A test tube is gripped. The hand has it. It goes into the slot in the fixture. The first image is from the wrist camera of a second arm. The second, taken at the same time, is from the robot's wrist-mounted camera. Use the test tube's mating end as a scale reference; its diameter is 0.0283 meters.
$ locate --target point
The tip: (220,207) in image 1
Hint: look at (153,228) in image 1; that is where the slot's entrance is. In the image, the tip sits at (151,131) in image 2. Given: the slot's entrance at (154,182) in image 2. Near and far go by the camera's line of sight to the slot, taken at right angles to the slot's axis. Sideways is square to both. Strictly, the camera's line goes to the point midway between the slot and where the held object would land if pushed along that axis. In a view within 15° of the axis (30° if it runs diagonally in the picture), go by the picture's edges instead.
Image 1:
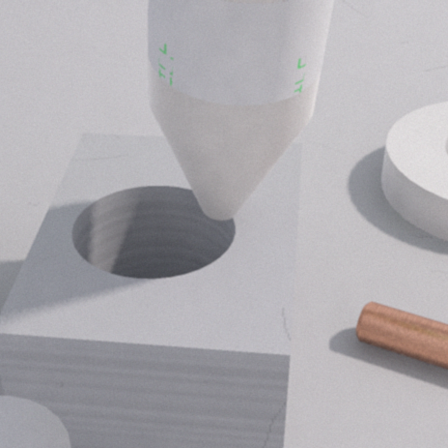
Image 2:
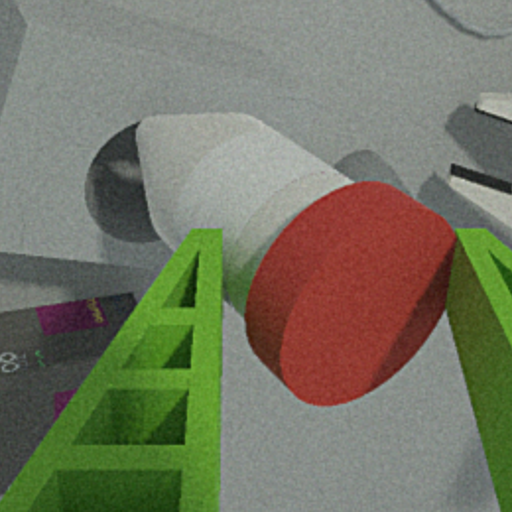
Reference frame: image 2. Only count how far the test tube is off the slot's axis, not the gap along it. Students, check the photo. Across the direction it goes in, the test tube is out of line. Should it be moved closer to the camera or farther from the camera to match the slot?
Farther
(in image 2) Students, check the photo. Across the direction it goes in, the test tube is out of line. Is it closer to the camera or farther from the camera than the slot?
Closer
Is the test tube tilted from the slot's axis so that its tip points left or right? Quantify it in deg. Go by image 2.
left, 9 degrees
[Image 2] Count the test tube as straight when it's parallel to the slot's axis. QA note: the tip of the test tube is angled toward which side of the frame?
Left
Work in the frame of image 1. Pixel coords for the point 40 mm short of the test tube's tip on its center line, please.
(238,19)
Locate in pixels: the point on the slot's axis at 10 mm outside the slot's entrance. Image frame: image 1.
(151,183)
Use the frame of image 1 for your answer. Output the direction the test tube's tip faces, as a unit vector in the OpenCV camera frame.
[-0.04, 0.68, 0.73]
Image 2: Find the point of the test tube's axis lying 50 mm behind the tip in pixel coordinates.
(296,249)
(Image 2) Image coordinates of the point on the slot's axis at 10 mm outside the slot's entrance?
(169,205)
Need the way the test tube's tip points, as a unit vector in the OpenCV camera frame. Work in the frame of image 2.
[-0.55, -0.45, 0.70]
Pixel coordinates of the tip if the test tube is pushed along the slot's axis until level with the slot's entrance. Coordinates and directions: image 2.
(148,128)
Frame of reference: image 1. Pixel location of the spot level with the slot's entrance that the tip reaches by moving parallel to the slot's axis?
(220,215)
